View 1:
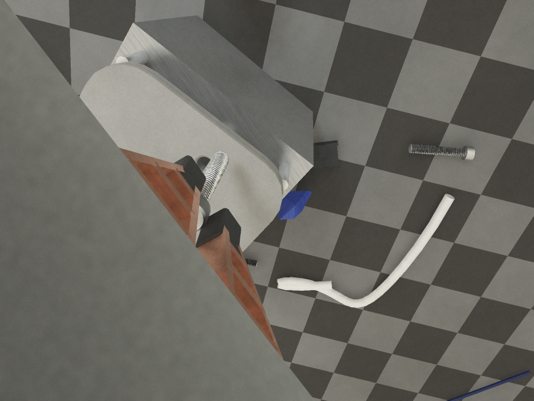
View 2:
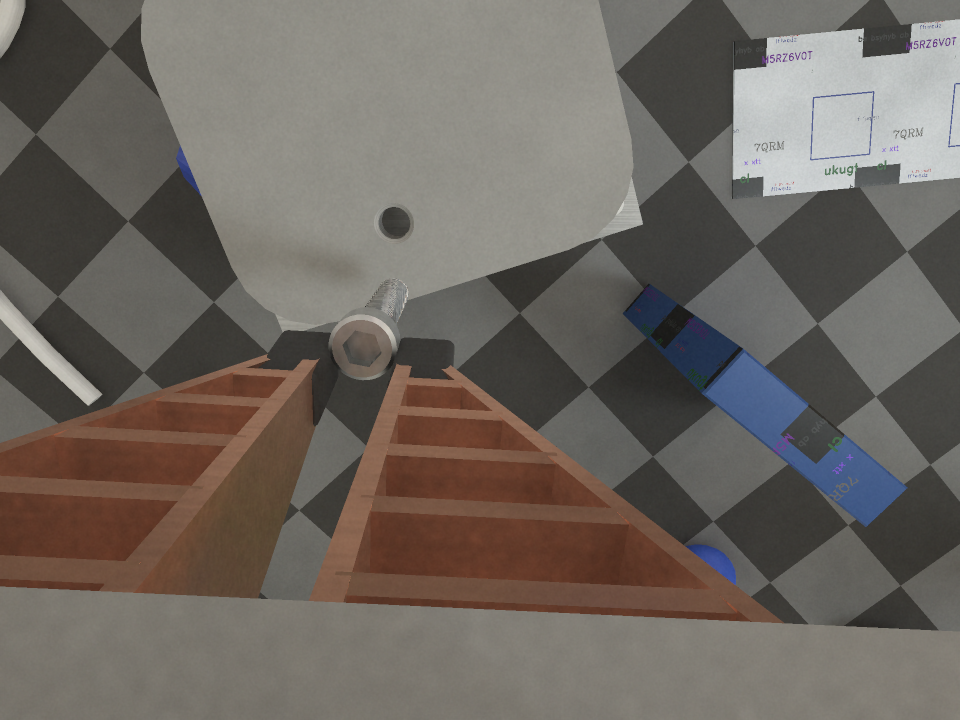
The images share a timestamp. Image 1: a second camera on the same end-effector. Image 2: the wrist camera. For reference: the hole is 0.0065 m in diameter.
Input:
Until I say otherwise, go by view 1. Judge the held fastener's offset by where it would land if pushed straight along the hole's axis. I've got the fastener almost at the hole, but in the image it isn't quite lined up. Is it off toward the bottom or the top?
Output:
top
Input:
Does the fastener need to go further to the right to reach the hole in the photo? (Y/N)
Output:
N
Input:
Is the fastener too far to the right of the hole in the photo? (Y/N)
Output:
Y
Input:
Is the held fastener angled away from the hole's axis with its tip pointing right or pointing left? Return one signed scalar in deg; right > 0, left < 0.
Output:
0.0
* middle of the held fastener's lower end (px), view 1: (221, 159)
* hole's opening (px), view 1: (204, 165)
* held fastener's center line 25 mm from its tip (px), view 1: (202, 191)
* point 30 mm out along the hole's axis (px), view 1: (180, 202)
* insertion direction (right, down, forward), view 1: [0.10, -0.46, 0.88]
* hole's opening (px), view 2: (393, 223)
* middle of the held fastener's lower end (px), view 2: (393, 293)
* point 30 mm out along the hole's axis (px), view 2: (374, 240)
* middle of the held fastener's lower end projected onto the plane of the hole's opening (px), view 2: (399, 282)
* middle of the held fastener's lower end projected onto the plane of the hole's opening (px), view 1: (227, 147)
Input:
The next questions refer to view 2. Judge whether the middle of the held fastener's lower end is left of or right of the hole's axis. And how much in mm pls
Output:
right, 0.7 mm
